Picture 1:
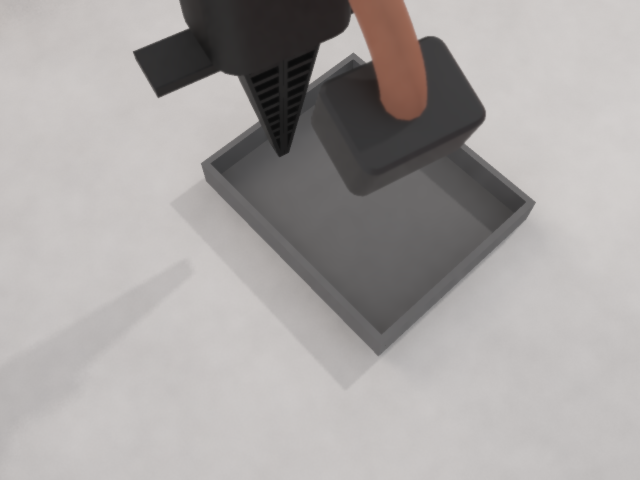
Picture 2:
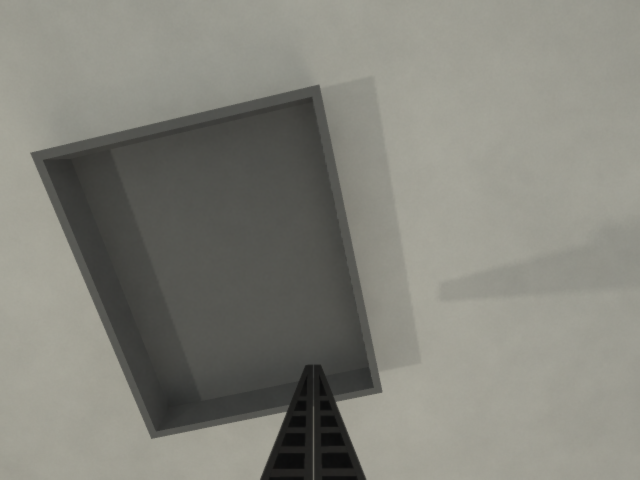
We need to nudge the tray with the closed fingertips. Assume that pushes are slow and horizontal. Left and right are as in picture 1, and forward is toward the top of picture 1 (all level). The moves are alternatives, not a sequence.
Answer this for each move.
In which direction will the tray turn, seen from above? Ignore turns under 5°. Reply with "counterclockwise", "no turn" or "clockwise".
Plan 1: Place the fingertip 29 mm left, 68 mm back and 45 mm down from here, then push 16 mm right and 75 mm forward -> clockwise
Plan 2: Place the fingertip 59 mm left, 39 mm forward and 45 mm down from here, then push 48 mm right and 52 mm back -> counterclockwise
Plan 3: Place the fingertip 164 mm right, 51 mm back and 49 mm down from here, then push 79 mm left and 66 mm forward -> counterclockwise
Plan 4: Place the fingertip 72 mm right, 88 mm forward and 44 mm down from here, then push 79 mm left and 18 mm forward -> counterclockwise
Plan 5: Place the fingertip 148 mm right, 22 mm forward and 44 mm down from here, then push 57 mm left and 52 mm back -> clockwise
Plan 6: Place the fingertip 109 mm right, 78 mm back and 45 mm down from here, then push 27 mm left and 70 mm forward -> counterclockwise
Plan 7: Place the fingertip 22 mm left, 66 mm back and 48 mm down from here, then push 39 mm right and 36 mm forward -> no turn
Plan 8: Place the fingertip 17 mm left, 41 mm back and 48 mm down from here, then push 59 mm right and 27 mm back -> counterclockwise
